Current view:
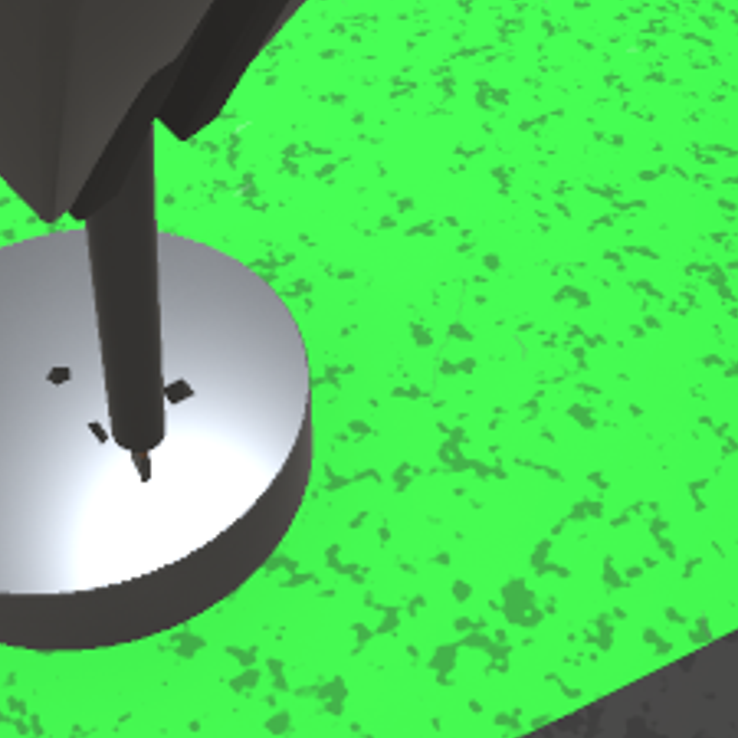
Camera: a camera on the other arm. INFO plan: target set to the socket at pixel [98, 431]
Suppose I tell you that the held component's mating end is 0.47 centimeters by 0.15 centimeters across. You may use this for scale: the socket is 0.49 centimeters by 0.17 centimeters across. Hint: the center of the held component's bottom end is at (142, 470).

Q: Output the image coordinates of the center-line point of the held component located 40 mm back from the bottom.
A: (123, 256)
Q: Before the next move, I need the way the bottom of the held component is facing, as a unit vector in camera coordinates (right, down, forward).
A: [-0.05, 0.59, 0.81]
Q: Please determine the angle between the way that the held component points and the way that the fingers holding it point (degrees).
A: 27 deg
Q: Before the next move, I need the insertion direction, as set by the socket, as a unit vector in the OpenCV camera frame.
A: [0.04, 0.61, 0.79]
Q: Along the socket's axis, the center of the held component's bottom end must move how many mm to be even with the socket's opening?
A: 11 mm
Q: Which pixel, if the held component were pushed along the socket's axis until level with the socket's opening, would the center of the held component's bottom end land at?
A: (153, 515)
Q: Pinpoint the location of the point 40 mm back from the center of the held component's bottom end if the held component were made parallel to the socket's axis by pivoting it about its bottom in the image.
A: (91, 249)
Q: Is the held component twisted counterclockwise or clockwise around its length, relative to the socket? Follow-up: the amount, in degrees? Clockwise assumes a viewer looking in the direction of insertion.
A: Can't tell exactly from this view: somewhere between 18 deg clockwise and 15 deg counterclockwise. I'd look again from closer, or from another side.
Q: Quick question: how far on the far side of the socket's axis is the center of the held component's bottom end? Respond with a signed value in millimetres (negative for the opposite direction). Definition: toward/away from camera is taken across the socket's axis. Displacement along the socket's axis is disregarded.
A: -18
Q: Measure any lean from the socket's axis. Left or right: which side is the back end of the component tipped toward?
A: Right
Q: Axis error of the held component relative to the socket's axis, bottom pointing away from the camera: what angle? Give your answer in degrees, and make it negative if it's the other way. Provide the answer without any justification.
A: 3
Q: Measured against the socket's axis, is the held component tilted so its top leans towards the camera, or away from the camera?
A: Towards
